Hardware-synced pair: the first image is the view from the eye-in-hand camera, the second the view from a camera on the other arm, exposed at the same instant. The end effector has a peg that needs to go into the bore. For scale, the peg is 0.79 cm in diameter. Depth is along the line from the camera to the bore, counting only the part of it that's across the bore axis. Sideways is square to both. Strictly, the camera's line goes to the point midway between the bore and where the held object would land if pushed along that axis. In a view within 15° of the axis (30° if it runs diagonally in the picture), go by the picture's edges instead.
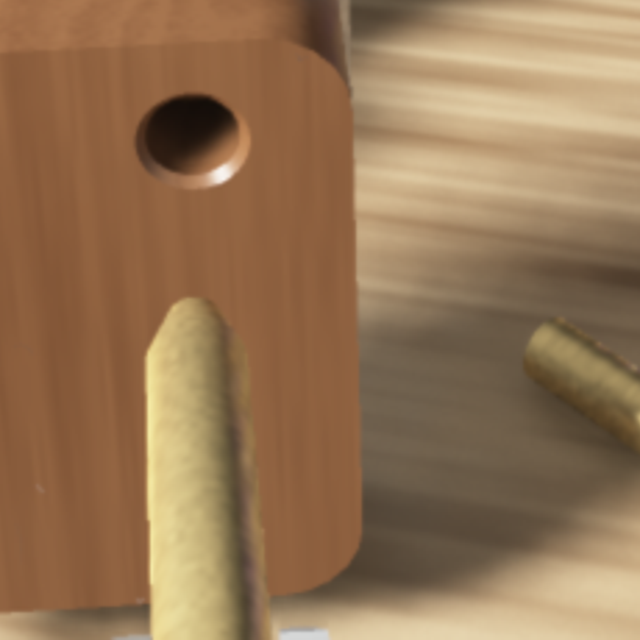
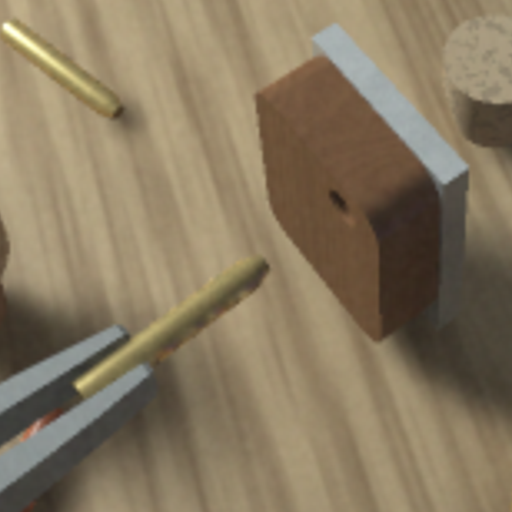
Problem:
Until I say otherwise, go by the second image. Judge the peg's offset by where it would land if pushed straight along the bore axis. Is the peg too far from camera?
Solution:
Yes

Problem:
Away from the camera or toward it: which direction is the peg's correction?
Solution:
Toward the camera.

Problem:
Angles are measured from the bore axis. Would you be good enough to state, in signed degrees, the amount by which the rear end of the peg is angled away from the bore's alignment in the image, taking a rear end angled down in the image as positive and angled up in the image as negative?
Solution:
+2.0°

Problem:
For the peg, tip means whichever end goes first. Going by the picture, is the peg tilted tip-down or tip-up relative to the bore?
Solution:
tip-up

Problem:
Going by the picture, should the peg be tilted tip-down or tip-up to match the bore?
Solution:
tip-down
